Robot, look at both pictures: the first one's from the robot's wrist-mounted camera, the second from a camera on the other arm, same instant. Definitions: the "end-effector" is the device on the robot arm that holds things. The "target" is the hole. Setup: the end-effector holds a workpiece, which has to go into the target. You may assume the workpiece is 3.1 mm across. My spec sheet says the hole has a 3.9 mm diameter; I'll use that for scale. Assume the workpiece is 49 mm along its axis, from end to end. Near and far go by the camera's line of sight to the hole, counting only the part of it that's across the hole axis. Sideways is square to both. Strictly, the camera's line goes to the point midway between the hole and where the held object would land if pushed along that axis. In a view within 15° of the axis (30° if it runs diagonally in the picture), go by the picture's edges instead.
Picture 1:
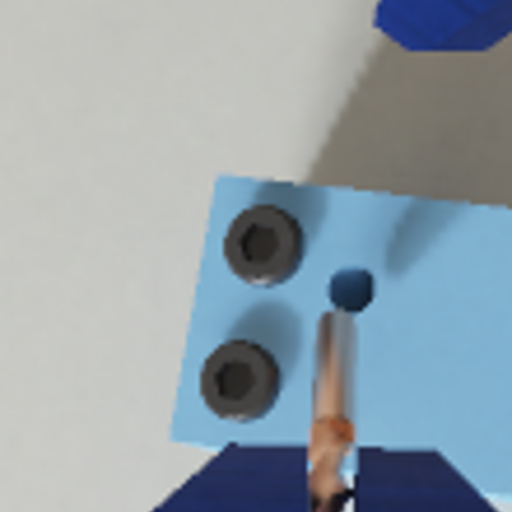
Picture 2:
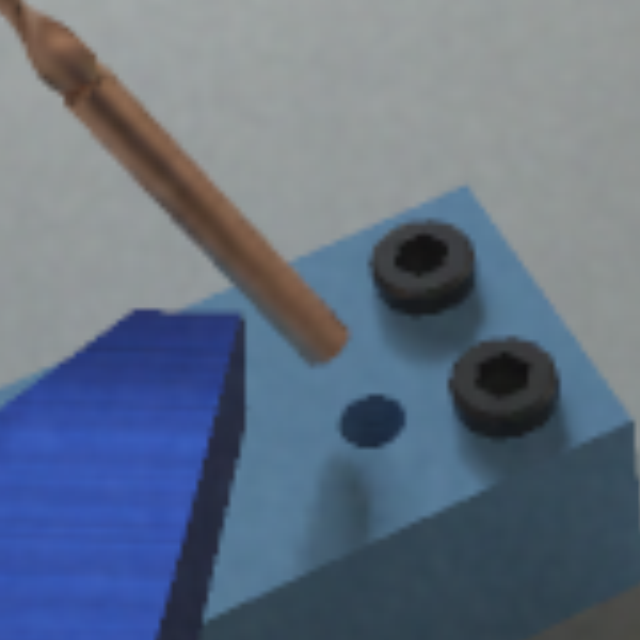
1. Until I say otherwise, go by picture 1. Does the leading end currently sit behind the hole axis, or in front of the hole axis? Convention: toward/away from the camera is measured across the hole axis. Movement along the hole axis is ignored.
In front

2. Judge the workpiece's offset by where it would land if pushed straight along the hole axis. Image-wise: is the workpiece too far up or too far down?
Too far down

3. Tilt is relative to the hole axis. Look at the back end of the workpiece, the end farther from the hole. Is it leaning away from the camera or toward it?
Toward it

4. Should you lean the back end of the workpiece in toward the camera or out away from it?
away

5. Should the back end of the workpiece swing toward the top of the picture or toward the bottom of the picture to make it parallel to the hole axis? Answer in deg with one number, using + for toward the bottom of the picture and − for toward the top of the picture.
-17
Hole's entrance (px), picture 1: (351, 289)
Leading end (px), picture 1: (336, 327)
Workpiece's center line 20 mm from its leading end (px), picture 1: (333, 425)
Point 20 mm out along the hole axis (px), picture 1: (258, 243)
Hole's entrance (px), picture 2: (372, 421)
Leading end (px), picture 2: (331, 349)
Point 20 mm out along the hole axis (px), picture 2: (325, 189)
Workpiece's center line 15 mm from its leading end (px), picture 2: (166, 172)
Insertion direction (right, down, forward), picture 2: [0.07, 0.68, 0.73]
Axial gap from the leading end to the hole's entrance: 3 mm
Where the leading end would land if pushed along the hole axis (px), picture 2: (338, 385)
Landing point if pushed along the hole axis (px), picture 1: (351, 333)
